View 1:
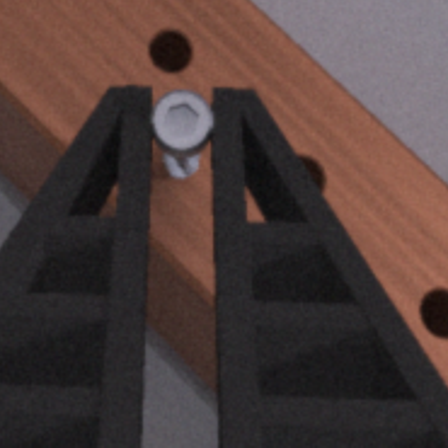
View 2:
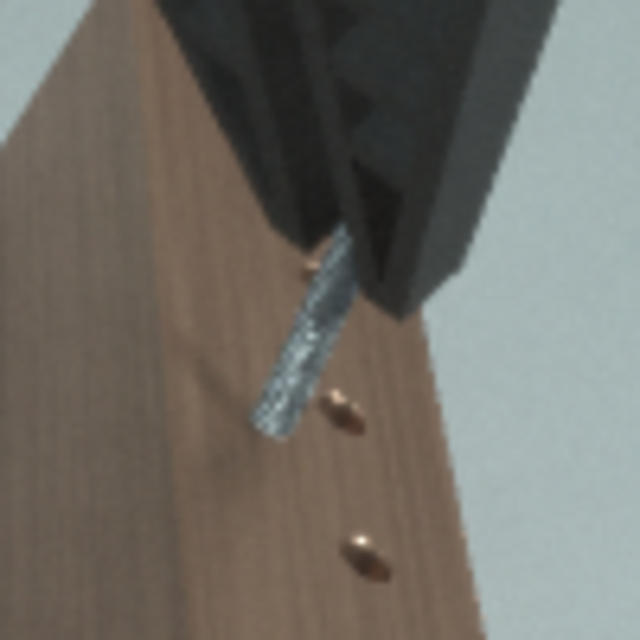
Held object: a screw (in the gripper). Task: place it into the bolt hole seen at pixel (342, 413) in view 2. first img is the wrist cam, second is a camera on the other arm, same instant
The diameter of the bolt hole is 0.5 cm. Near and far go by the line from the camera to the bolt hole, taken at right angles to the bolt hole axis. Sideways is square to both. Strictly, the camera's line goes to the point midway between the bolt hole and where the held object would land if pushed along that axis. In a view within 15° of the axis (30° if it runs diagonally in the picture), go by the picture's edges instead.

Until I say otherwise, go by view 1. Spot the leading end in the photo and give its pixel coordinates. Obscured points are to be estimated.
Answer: (181,160)
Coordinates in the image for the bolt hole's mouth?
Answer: (170,50)
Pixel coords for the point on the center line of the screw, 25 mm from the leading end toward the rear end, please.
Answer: (181,121)
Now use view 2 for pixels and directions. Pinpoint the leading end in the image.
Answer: (271,425)
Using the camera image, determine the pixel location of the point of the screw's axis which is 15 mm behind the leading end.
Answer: (341,274)
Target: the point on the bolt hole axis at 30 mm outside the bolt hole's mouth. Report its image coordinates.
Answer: (541,149)
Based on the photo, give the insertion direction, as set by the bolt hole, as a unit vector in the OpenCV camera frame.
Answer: [-0.45, 0.69, 0.58]
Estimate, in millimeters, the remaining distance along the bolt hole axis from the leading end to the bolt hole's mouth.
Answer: 1.4 mm
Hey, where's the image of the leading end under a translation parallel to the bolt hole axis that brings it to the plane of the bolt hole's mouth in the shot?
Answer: (262,437)
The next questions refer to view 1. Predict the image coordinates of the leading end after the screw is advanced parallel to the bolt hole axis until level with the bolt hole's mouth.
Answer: (179,163)
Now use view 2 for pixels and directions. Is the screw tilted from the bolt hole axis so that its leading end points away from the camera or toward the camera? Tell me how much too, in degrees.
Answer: toward, 1.3°
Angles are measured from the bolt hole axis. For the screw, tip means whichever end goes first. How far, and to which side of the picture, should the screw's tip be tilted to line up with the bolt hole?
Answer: 10.3° to the left
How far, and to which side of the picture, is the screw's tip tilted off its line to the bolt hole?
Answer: 10.3° to the right
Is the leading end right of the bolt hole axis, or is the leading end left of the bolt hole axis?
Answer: left
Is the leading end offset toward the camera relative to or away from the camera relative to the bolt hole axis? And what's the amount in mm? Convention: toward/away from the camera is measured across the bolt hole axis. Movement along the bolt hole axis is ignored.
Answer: toward, 12.3 mm
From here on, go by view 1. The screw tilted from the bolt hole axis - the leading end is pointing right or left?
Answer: right
